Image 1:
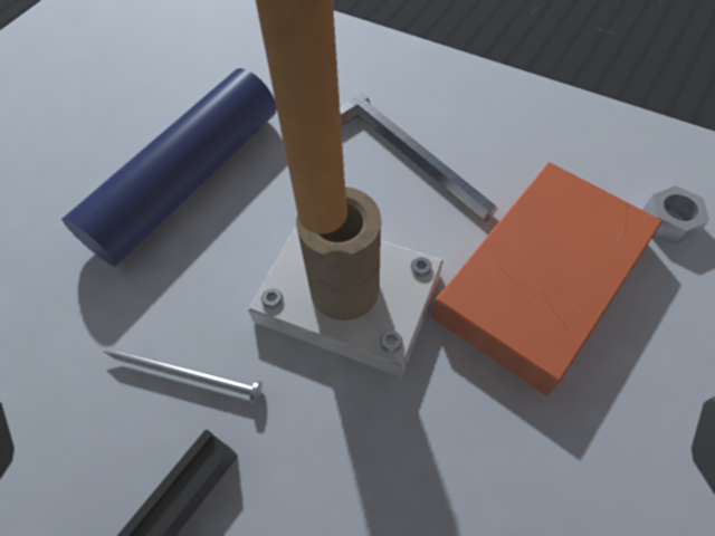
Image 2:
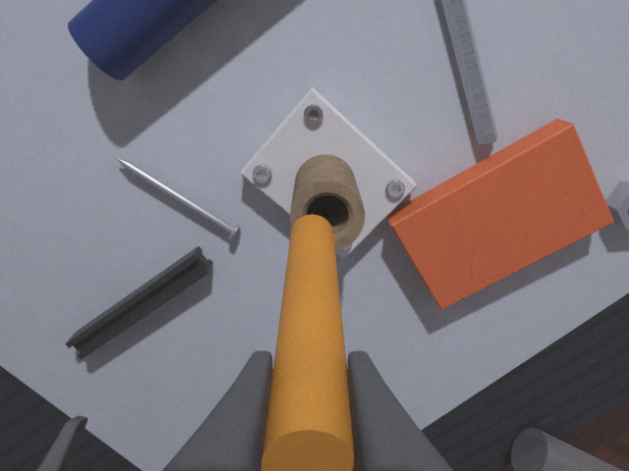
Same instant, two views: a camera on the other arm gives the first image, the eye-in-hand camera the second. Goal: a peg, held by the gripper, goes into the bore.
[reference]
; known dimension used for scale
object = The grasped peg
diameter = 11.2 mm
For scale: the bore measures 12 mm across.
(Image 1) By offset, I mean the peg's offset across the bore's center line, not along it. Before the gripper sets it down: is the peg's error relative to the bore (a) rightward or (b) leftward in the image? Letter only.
b
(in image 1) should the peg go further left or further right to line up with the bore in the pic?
further right
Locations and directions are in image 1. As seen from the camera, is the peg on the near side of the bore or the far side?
near
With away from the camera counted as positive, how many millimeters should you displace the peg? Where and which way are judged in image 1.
3.2 mm
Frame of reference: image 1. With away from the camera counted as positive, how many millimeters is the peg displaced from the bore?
-3.2 mm
